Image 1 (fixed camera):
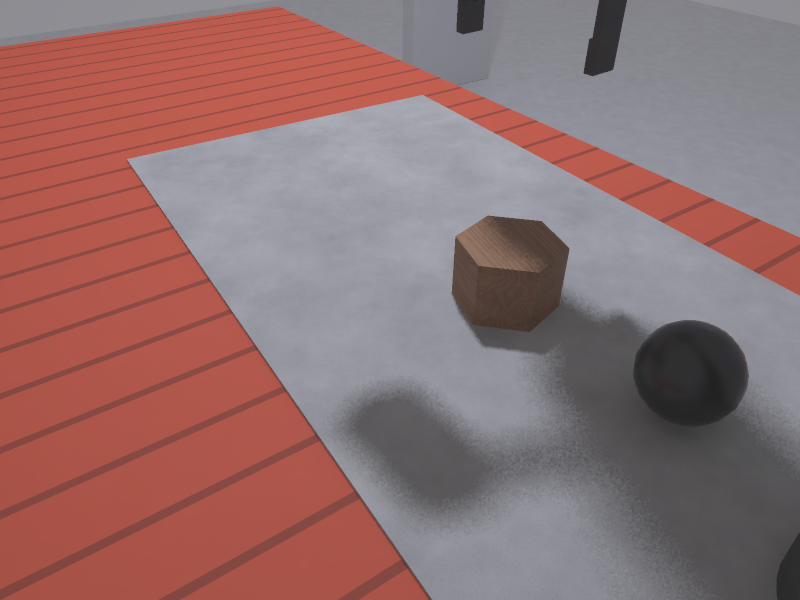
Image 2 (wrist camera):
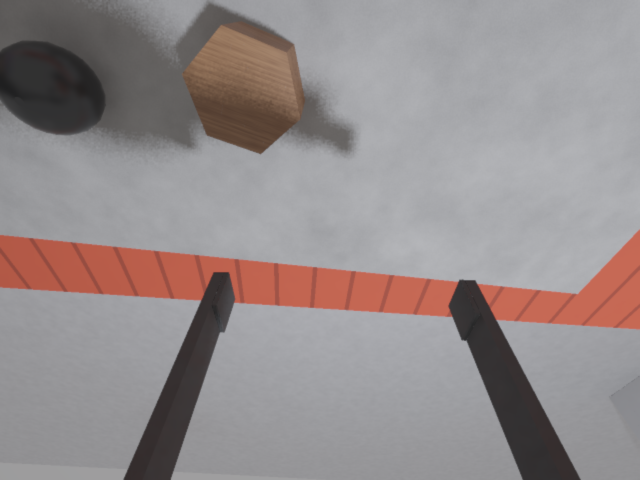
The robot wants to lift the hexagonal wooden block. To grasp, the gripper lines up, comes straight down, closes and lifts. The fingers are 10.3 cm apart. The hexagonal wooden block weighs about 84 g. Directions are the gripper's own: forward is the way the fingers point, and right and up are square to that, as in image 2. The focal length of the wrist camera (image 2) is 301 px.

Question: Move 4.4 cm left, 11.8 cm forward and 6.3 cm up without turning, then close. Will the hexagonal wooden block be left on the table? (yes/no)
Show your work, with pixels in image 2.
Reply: Open fingertips: (196, 82) and (355, 86)
Their height above the table: 1.8 cm
Way in: clear.
The fingers overlap it by 2.6 cm from their tips.
Width at the pads: 6.1 cm
Once gripped, the pads press on it head-on.
Weight: about 84 g
Center of mass: (251, 89), 0.2 cm horizontally from the middle of where it's gripped
The pads can hold that.
Answer: no

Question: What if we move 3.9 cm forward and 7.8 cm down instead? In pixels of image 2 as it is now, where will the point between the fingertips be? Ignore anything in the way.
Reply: (333, 322)

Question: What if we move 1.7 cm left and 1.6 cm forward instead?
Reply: (308, 264)

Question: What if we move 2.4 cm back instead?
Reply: (344, 333)

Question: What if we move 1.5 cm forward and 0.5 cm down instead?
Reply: (340, 274)
